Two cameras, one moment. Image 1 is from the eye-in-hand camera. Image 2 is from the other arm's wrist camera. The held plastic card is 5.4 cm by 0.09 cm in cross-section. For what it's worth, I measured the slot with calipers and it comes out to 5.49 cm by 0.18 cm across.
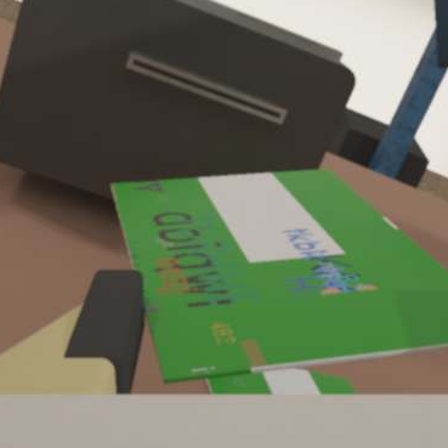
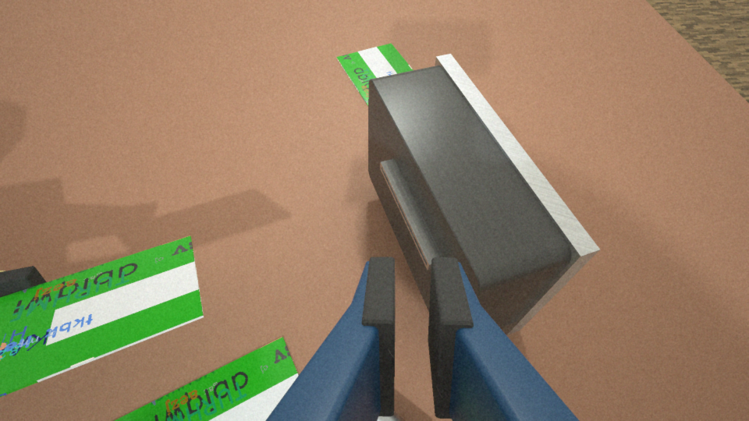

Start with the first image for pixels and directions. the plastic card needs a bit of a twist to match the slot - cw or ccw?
cw

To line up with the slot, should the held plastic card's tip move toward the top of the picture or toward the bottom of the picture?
Up

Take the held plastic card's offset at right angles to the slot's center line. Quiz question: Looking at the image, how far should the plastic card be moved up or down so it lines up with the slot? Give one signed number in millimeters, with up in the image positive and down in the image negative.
+2 mm

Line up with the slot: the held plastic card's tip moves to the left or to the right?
Right

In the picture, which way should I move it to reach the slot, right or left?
right

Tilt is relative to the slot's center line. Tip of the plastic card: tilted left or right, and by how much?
Left by 7.8°

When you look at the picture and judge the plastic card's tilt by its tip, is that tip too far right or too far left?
The tip is too far left.

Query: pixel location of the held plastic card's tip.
(222, 177)

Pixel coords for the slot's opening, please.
(208, 89)

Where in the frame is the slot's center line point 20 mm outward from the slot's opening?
(212, 102)

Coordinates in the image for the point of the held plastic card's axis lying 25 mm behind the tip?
(247, 212)

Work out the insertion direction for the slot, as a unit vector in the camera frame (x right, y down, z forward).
[-0.08, -0.44, 0.90]

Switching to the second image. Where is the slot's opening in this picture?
(402, 212)

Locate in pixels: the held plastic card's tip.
(196, 271)

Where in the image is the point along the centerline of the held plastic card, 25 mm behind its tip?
(130, 294)

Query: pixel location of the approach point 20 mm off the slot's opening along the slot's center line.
(359, 224)

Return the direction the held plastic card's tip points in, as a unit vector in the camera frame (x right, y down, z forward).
[0.89, -0.32, 0.31]

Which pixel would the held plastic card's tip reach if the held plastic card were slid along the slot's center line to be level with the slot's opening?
(400, 213)

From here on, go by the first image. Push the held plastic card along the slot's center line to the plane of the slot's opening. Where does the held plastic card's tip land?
(202, 96)

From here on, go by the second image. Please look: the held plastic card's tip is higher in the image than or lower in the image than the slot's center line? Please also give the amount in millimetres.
1 mm lower

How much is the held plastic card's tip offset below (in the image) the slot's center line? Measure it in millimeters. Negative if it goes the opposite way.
1

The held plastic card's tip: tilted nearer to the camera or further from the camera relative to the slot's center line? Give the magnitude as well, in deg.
6.6 deg further

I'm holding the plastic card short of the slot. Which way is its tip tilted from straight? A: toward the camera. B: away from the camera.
B
